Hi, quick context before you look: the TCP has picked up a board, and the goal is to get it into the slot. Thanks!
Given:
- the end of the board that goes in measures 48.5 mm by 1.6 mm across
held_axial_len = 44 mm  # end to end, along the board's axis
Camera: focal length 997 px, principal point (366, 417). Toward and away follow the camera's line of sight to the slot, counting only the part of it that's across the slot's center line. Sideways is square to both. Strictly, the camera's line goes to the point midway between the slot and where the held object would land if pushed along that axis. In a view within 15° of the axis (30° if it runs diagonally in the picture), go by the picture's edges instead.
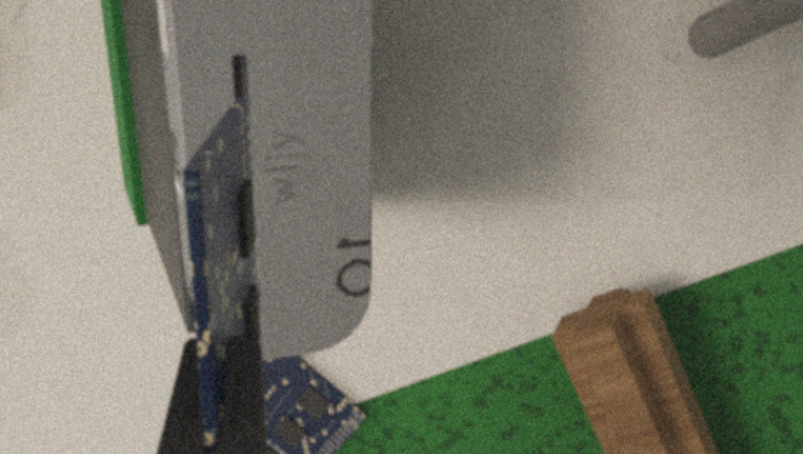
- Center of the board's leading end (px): (252, 272)
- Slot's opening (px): (248, 206)
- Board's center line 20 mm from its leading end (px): (236, 322)
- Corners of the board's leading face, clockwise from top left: (237, 101), (249, 101), (265, 421), (255, 421)
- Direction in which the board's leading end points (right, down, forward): [0.00, -0.44, 0.90]
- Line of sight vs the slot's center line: 22°
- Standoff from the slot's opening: 30 mm
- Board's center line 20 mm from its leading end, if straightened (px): (284, 333)
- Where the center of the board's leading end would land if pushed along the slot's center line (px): (215, 204)
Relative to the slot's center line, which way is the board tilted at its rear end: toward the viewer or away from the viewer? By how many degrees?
13° toward
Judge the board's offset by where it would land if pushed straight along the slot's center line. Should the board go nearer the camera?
No
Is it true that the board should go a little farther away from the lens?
Yes
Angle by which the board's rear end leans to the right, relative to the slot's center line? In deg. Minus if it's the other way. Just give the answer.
-13
